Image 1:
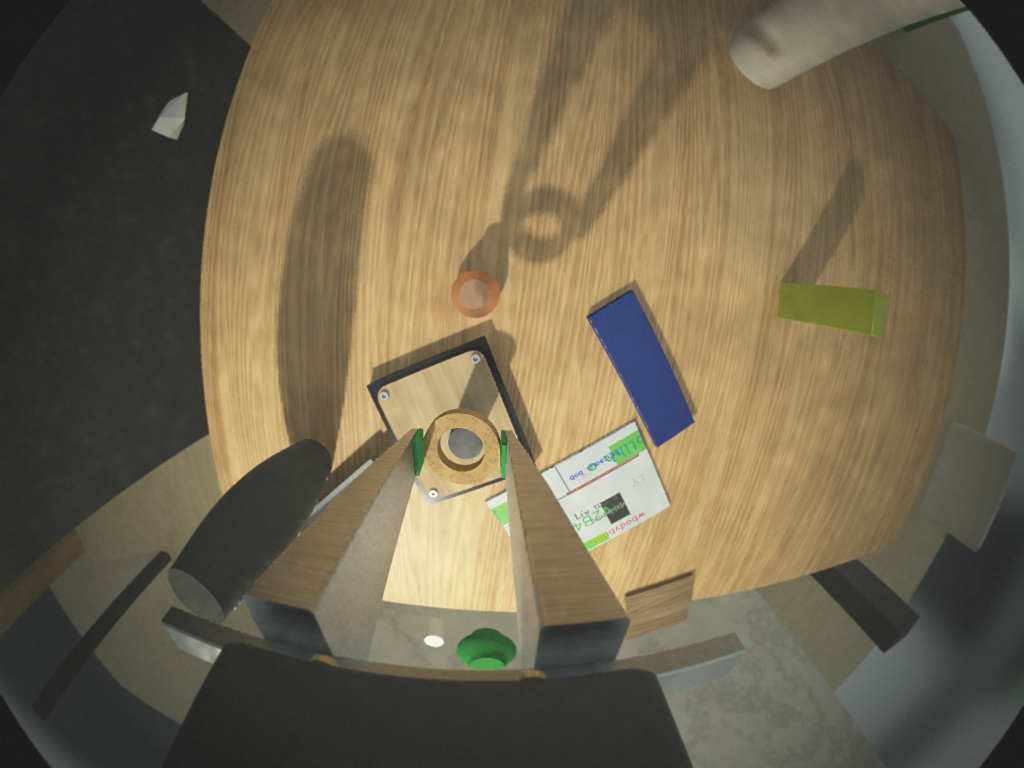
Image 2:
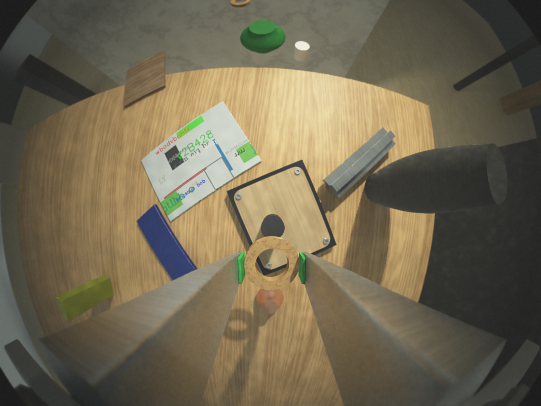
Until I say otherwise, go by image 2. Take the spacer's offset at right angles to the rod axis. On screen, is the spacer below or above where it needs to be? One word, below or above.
below

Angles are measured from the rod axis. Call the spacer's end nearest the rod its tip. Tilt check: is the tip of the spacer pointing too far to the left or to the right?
left

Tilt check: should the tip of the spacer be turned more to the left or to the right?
right

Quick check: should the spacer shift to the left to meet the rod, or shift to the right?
It should shift to the right.

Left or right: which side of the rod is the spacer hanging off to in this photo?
left

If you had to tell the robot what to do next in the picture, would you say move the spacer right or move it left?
I'd say move it right.
